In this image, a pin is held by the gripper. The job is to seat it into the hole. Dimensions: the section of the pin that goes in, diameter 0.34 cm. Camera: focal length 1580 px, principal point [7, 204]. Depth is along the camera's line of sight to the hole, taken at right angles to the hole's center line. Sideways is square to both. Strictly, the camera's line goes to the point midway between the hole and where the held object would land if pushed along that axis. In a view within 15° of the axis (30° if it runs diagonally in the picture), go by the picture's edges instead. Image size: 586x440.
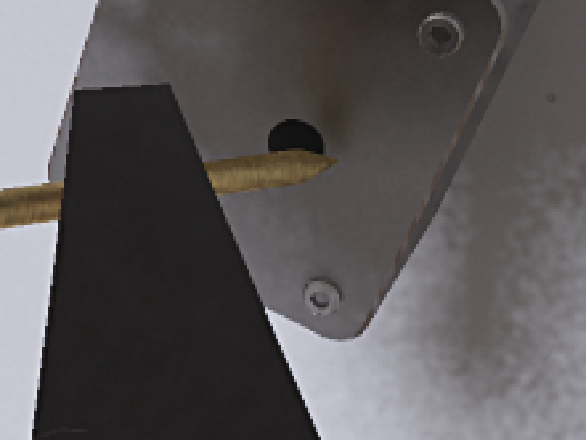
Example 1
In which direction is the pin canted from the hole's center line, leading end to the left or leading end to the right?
right
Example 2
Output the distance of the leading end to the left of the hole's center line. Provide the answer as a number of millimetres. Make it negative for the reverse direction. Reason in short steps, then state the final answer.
Leading end at [335, 161], hole at [296, 147]
Gap along the axis ≈ 1.2 mm
Pushed straight in, it lands at [339, 156]
Its miss has a component of 39.6 px to the right
Scale that way ≈ 9.89 px/mm
Offset = 39.6 / 9.89 = 4.0 mm
=> -4.0
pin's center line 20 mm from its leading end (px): [186, 182]
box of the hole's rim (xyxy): [267, 119, 325, 174]
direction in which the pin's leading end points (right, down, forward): [0.82, -0.12, 0.57]
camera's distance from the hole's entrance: 16.5 cm
